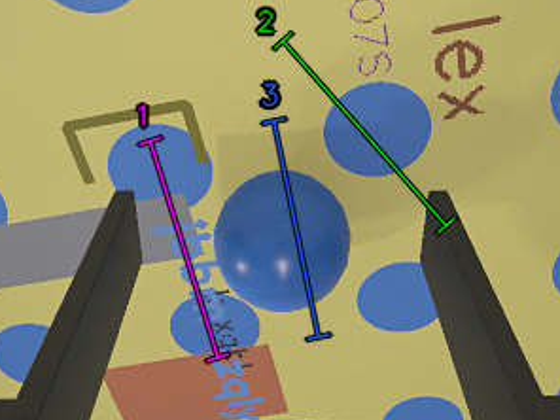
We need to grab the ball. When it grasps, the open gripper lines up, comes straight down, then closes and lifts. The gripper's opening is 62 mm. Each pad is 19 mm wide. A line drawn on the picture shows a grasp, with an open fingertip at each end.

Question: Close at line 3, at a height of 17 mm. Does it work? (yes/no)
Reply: yes
